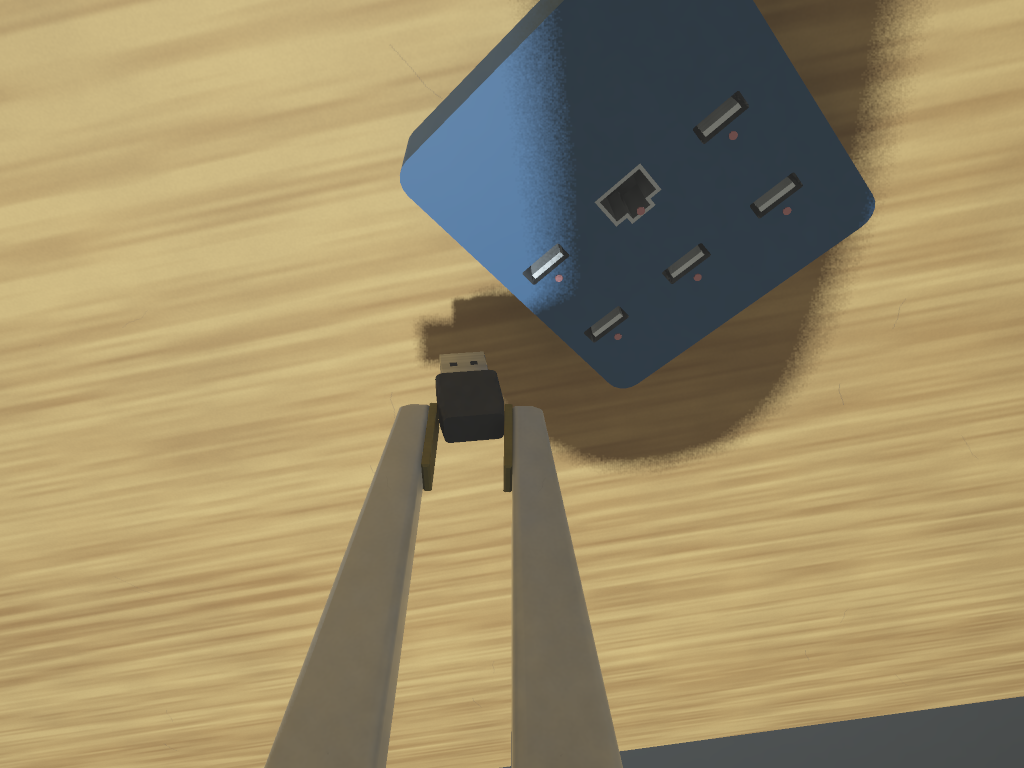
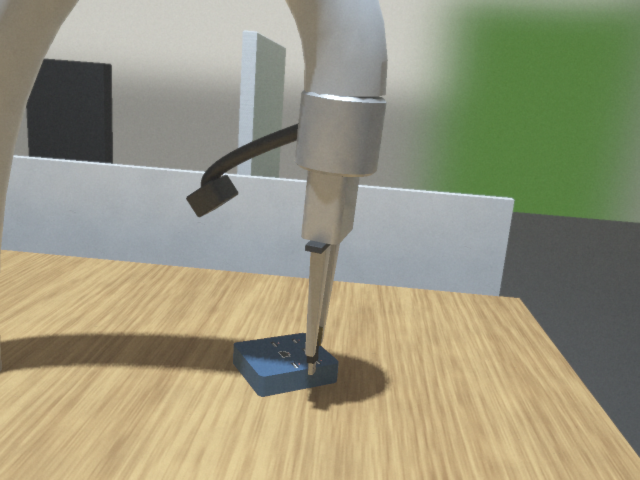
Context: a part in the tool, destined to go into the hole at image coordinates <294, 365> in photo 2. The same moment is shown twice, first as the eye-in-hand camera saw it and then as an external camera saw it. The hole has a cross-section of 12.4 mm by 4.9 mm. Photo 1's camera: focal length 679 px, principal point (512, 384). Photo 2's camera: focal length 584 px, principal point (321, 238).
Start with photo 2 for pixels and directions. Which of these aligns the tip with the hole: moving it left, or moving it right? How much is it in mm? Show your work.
Tip at (311, 372), hole at (294, 365)
Gap along the axis ≈ 7.1 mm
Pushed straight in, it lands at (311, 379)
Its miss has a component of 17.6 px right
Scale that way ≈ 1.0 px/mm
Offset = 17.6 / 1.0 = 17.6 mm
Answer: Left, 17.6 mm
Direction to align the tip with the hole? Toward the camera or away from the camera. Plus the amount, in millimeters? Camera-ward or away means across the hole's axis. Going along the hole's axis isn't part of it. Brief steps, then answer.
Photo 2: tip at (311, 372), hole at (294, 365)
Photo 1: tip at (461, 359), hole at (545, 264)
Let g be the gap along the axis, d the offset away from photo 2's camera, and s the offset to the right in photo 2
s ≈ 17.7 mm
In photo 2 it looks -6.4 mm out along the axis: 0.89 g + 0.45 d - 0.01 s = -6.4
In photo 1 it looks -26.7 mm across the axis (right is positive): 1.0 d + 0.06 s = -26.7
Solving: g = 7.0 mm, d = -27.8 mm
Answer: Away, 27.8 mm
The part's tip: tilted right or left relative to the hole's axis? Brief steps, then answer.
Tip at (311, 372)
10 mm back along its center line: (312, 363)
If it were straight, that would be at (312, 363)
The difference has a component of 0.3 px left
At about 1.02 px/mm, that's 0.3 / 1.02 = 0.3 mm
Its back end leans asin(0.3 / 10) = 2° that way, so its tip points right
Answer: Right
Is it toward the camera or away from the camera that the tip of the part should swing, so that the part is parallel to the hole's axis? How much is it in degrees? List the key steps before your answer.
If it were straight, the part would be seen about 62° from end-on
It's seen about 69° from end-on
Its back end leans 69 - 62 = 7° away from the camera, so its tip points toward the camera
Answer: Away, 7 degrees
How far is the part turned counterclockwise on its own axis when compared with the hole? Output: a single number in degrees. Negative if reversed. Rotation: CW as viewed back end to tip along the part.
-44
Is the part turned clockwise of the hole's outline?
Yes.
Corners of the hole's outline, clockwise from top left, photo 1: (521, 273), (557, 242), (570, 255), (534, 285)
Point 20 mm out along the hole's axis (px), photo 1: (553, 303)
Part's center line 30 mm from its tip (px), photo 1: (474, 426)
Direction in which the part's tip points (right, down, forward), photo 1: [-0.15, -0.55, 0.82]
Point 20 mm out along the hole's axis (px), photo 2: (295, 347)
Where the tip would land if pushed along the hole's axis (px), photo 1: (462, 345)
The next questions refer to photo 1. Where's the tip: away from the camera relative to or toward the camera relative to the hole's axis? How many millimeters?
Away, 23.0 mm
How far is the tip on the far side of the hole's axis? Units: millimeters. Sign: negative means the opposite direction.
23.0
